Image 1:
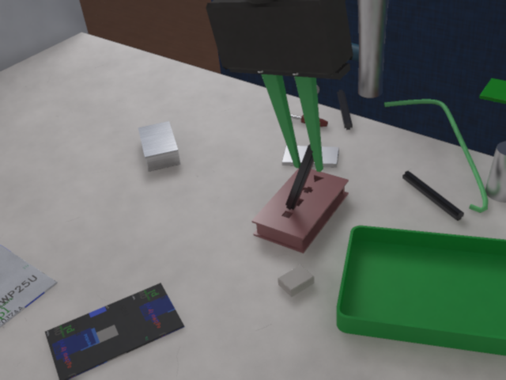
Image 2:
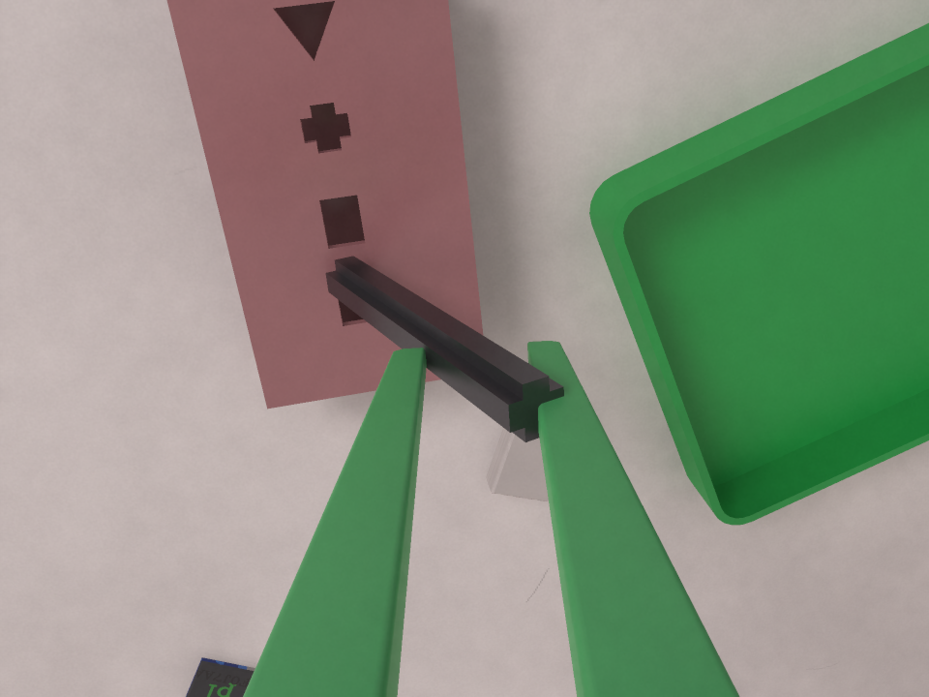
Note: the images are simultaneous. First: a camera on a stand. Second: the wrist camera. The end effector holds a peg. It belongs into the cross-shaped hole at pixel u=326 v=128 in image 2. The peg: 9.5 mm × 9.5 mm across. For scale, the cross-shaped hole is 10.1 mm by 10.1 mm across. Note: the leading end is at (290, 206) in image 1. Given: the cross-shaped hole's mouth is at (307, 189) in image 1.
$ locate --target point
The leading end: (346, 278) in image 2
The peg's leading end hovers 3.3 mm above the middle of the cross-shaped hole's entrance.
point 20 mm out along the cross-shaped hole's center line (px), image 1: (307, 173)

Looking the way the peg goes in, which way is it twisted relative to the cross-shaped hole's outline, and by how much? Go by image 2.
Clockwise, 2°

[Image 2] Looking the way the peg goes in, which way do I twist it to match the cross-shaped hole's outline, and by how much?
Counterclockwise, 2°
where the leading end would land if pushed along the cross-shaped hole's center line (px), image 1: (290, 208)

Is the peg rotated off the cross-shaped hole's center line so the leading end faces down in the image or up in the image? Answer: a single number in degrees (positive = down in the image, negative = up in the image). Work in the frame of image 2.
+4

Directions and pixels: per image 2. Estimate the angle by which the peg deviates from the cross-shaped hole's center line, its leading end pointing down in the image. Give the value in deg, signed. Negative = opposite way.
+4

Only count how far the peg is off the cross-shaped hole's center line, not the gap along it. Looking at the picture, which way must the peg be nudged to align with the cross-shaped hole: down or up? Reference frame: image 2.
Up
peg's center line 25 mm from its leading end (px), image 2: (390, 308)

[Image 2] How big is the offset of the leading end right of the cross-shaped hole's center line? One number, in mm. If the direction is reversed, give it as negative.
+2.3

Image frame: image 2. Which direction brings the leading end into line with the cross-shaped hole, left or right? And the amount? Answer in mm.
2.3 mm left
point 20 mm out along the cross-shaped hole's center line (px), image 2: (326, 146)
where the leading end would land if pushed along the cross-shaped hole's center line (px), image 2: (346, 273)
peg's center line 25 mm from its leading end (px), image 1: (297, 188)
